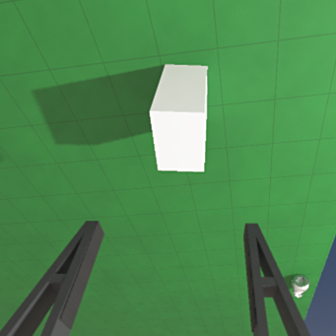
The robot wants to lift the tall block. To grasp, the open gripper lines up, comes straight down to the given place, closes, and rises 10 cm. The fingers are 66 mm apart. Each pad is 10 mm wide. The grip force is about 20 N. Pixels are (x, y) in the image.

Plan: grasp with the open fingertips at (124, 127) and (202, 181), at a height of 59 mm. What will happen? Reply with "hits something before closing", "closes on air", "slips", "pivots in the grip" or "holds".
slips
